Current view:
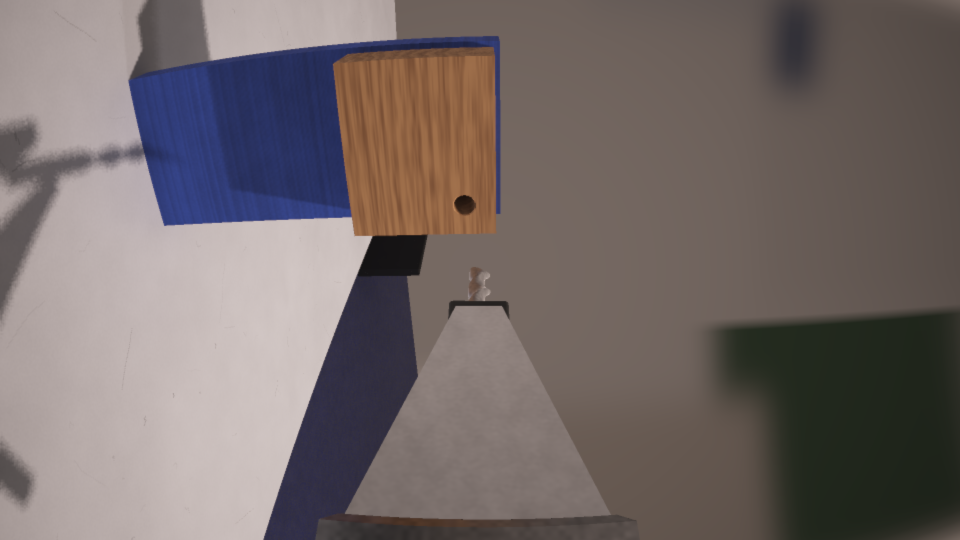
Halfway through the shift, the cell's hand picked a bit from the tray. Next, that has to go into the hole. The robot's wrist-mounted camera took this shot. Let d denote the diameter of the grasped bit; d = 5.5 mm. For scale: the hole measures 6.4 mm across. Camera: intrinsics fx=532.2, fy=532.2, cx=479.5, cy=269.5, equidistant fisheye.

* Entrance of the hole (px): [464, 205]
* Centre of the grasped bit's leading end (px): [479, 273]
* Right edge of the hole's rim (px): [475, 205]
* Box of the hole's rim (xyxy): [453, 195, 475, 214]
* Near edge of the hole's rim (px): [464, 195]
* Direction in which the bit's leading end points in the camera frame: [0.01, -0.28, 0.96]
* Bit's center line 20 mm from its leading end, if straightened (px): [479, 317]
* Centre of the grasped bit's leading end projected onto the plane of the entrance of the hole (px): [480, 236]
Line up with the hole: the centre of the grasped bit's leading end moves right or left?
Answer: Left
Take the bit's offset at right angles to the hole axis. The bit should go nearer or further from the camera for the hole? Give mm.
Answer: Nearer, 10.4 mm.
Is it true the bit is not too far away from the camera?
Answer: No
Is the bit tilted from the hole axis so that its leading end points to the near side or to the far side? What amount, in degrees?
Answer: Far side, 16 degrees
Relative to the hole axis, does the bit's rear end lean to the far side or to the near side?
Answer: Near side
